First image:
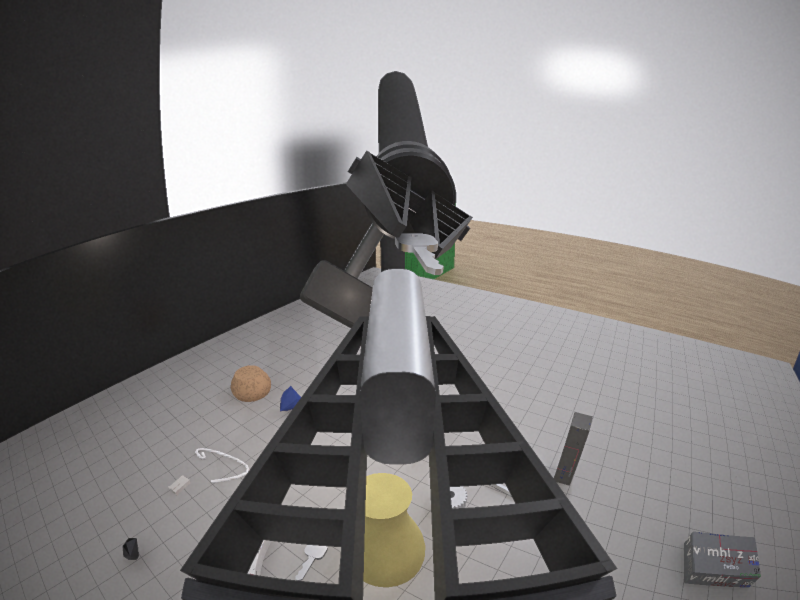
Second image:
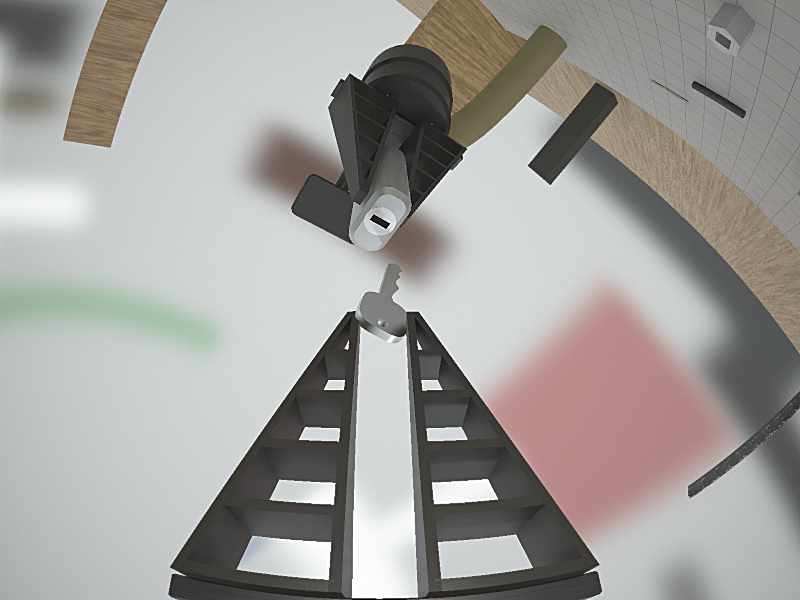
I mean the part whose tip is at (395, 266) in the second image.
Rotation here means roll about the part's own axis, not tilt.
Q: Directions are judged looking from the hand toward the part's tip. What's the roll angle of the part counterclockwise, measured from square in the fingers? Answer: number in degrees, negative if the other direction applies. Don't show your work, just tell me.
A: -29
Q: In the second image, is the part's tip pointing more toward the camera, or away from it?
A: Away
